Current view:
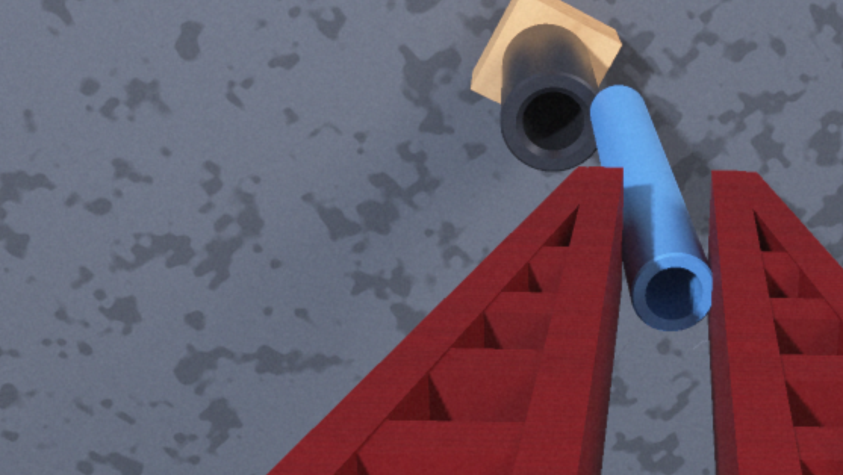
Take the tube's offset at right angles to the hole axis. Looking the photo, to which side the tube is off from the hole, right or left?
Right
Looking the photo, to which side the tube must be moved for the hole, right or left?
Left
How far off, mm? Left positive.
-9.0 mm
